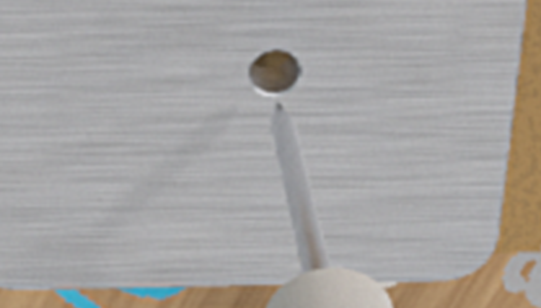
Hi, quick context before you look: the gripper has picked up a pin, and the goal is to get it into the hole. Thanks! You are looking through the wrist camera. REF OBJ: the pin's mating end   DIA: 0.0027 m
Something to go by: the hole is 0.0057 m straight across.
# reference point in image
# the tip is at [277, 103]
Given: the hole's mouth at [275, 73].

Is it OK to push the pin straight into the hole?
Yes. It's lined up and straight, so guide it straight in.
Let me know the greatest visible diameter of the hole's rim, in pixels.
50
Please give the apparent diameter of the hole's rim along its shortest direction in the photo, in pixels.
43
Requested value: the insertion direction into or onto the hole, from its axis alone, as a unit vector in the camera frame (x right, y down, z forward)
[-0.02, -0.42, 0.91]
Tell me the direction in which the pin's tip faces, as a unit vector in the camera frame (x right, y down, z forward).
[-0.02, -0.42, 0.91]
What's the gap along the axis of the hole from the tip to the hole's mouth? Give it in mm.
6.2 mm
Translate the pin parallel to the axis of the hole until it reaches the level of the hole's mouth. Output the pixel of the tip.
[270, 73]
